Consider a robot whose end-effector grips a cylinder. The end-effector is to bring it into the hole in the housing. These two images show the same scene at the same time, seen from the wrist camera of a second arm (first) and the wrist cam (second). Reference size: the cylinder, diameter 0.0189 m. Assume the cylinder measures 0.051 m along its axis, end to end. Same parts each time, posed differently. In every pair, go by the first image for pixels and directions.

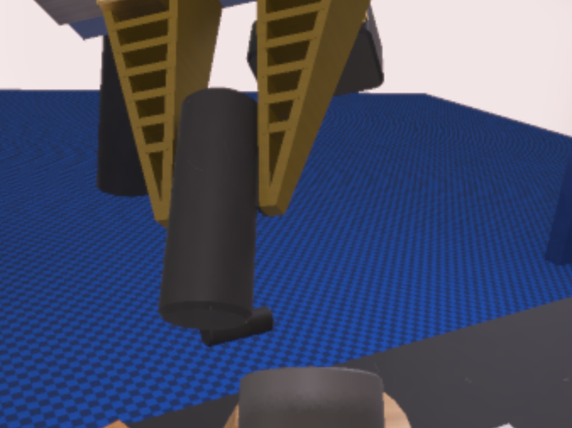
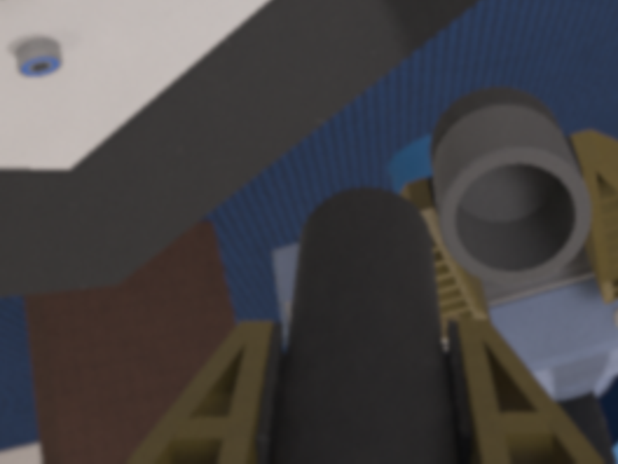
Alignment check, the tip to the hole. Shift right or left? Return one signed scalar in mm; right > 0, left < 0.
20.1
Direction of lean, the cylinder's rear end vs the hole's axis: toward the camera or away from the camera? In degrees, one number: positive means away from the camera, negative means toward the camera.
0.0
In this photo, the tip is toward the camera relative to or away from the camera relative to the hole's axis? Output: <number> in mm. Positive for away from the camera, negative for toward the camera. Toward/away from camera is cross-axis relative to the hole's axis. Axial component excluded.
14.1
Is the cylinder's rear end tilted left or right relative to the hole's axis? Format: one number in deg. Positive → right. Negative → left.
0.0

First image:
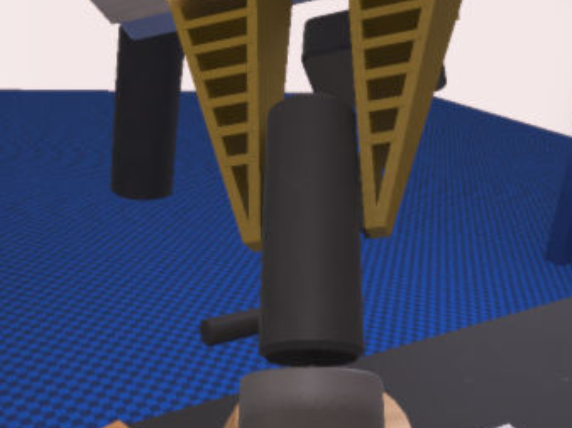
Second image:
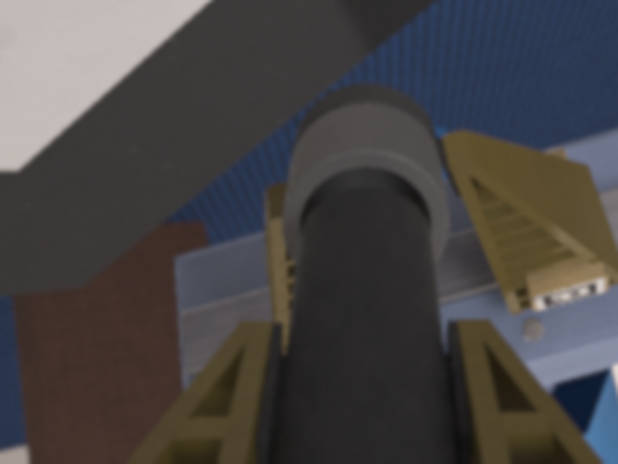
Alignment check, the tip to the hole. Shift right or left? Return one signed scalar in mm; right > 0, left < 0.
0.0
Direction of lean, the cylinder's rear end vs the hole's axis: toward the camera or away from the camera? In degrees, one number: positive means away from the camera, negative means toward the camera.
0.0
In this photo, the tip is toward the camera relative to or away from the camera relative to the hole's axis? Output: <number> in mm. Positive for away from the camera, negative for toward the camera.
0.0
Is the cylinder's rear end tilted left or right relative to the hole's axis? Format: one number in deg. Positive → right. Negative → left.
0.0

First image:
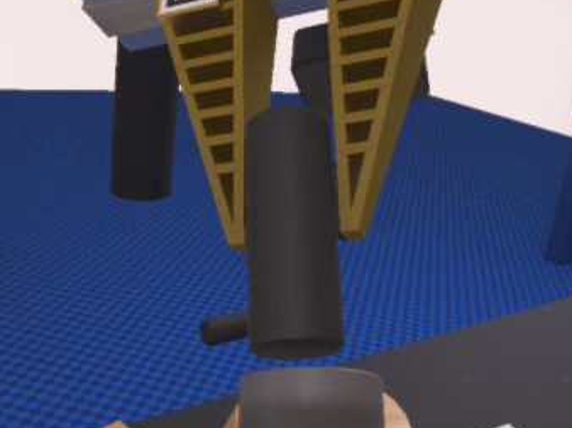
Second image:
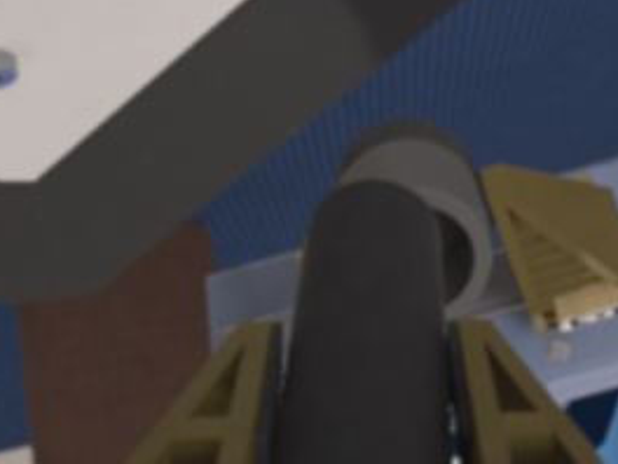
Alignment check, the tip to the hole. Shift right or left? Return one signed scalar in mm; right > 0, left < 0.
2.6
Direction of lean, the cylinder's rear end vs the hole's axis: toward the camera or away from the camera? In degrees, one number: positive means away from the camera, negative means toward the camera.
-2.7
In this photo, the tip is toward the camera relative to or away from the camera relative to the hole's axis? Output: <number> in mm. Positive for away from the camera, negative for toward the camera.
11.0
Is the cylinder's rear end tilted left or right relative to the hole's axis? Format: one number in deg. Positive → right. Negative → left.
-3.1

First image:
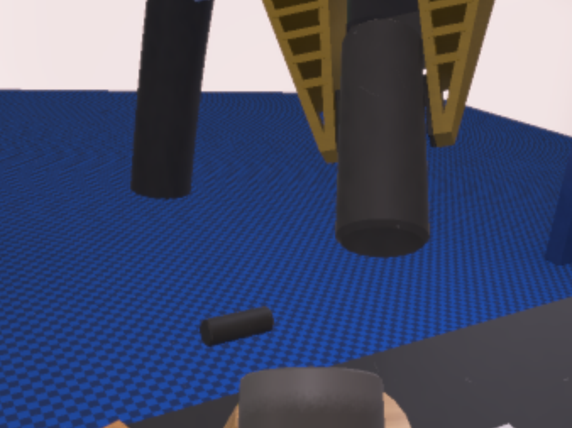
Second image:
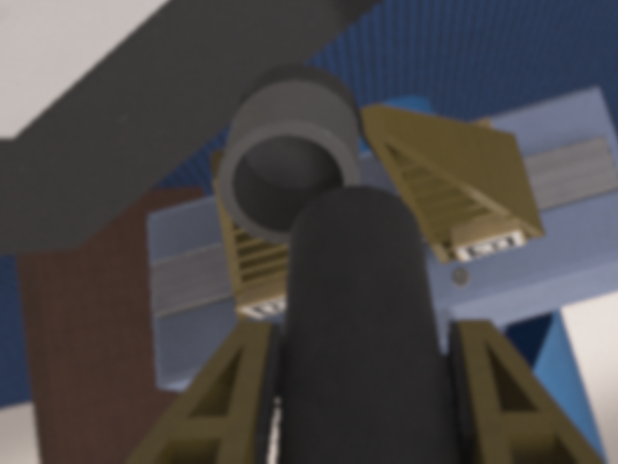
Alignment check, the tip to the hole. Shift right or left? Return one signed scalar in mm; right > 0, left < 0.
-13.8
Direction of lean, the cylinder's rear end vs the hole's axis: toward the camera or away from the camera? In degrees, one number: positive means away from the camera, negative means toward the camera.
0.4
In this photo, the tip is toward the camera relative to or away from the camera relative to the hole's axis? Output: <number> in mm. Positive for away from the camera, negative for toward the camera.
5.5
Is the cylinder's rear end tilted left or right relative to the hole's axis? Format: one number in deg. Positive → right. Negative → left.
2.8

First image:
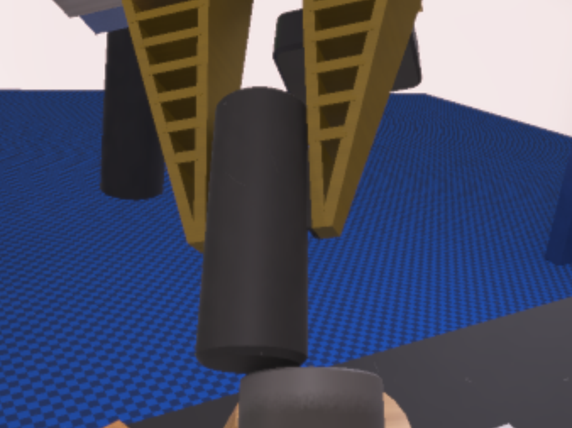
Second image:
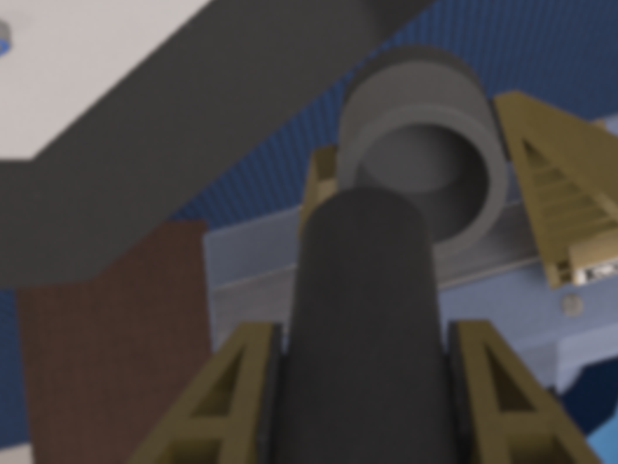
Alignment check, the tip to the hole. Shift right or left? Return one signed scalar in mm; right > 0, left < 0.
10.2
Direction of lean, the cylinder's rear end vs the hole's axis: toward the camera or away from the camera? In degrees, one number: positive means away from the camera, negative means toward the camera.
0.0
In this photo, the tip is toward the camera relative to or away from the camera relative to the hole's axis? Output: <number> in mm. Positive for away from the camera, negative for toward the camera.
-4.7
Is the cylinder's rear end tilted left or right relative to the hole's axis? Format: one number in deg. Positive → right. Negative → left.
0.0
